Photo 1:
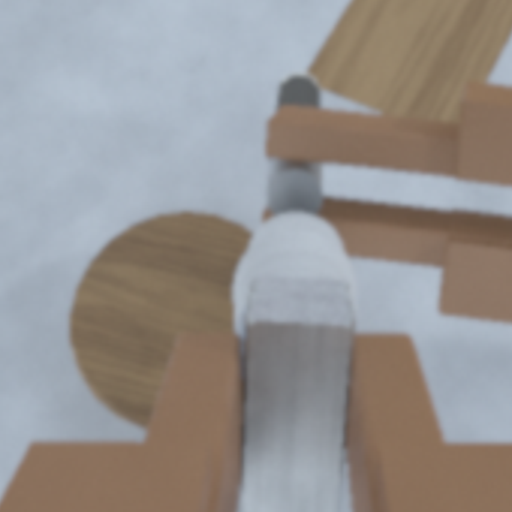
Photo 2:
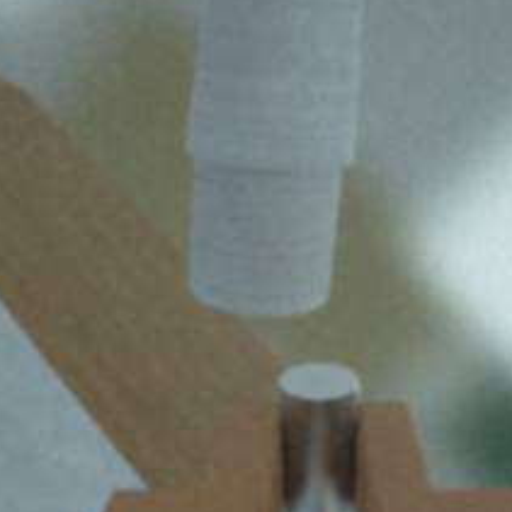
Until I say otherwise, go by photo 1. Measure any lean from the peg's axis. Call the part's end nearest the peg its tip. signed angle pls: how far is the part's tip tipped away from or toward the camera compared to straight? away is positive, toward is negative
+5.7°
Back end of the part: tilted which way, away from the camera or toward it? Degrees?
Toward the camera, 5.7°
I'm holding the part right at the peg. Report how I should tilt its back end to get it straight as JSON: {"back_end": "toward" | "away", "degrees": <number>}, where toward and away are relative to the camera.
{"back_end": "away", "degrees": 5.7}
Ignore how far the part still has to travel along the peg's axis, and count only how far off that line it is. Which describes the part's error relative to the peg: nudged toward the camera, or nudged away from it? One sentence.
It's nudged away from the camera.
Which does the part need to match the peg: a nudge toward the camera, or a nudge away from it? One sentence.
It needs a nudge toward the camera.
